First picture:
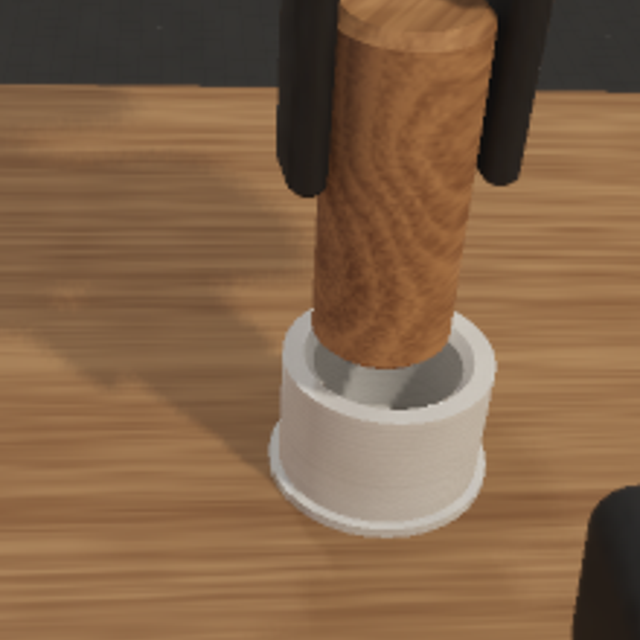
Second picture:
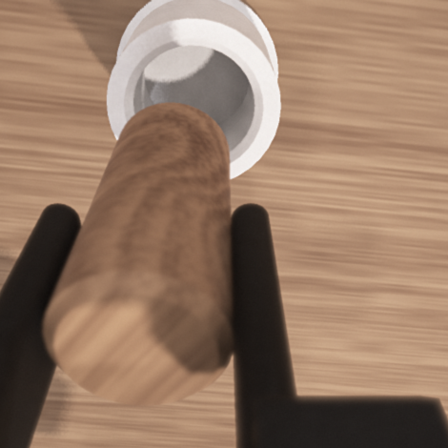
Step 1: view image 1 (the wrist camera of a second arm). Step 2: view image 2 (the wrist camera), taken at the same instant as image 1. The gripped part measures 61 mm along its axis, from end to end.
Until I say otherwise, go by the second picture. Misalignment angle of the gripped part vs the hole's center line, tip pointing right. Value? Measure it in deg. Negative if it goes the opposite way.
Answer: 1
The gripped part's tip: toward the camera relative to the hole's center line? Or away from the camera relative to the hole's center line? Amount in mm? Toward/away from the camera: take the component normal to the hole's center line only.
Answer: Away, 7 mm
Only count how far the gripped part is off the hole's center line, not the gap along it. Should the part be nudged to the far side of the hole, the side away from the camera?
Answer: No
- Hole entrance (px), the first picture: (389, 354)
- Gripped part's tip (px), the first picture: (380, 332)
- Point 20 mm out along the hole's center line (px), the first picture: (400, 267)
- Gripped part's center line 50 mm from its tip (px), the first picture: (406, 70)
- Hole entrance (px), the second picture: (193, 111)
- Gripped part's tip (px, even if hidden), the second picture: (174, 152)
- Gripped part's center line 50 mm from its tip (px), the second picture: (147, 300)
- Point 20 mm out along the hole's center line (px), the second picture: (190, 146)
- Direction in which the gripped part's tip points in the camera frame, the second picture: [0.01, -0.58, 0.82]
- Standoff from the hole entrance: 10 mm
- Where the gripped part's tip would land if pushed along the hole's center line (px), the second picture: (177, 134)
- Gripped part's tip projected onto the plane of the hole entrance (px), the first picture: (375, 375)
